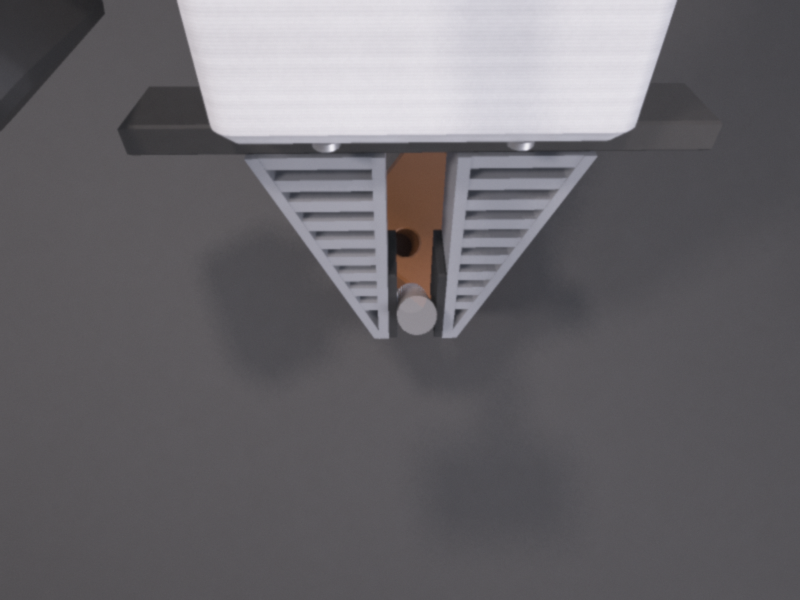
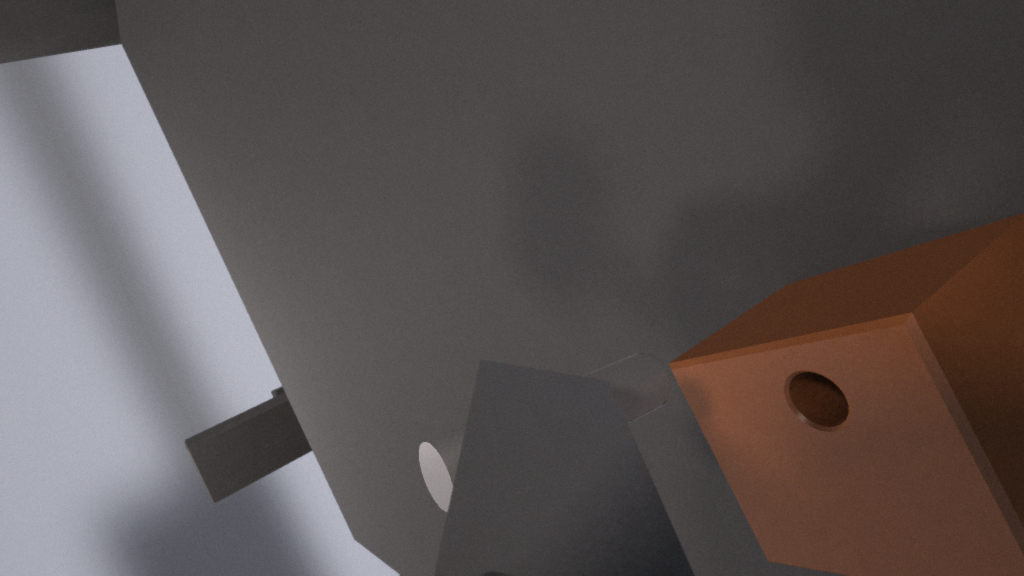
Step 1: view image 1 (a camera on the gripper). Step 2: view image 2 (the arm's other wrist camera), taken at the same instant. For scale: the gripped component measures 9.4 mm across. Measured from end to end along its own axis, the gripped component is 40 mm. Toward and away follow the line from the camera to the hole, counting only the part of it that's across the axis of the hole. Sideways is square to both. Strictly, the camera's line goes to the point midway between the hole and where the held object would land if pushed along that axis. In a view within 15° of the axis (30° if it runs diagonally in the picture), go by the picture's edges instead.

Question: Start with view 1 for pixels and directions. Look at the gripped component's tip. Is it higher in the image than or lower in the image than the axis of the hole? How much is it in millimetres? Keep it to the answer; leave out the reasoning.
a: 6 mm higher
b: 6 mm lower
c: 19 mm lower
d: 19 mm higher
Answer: c
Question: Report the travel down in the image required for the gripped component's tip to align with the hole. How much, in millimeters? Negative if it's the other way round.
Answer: -19
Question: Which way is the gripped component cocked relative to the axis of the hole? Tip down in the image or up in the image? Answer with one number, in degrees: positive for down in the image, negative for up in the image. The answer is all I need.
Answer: -5
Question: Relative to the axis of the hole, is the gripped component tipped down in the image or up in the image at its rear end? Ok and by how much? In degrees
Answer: down, 5°
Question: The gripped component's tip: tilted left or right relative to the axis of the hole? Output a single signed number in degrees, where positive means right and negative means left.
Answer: 7
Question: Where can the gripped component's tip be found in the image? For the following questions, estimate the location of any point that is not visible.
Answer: (411, 297)
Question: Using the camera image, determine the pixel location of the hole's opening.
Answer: (405, 242)
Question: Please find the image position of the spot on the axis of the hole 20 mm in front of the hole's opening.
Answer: (414, 237)
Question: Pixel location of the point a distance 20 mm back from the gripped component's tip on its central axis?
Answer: (413, 305)
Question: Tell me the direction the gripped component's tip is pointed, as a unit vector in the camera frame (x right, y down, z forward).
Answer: [-0.01, -0.11, 0.99]
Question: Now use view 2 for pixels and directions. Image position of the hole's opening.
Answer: (815, 401)
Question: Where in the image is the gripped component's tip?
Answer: (650, 378)
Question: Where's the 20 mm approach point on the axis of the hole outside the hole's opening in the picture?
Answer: (743, 464)
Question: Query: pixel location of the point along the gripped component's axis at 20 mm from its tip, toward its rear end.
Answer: (555, 422)
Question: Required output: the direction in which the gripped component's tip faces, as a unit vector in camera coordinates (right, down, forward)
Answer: [0.81, -0.24, 0.53]
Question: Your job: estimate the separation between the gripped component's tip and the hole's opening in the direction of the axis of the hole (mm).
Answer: 20 mm
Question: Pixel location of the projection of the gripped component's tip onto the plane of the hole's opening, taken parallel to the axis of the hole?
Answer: (725, 328)
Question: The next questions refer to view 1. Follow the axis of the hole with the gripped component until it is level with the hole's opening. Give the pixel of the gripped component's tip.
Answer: (402, 296)
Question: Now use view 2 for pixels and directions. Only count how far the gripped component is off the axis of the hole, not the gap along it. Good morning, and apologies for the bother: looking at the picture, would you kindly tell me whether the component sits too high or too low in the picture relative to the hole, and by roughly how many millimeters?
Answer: Too high, by 18 mm
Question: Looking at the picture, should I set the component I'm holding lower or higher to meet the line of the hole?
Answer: lower
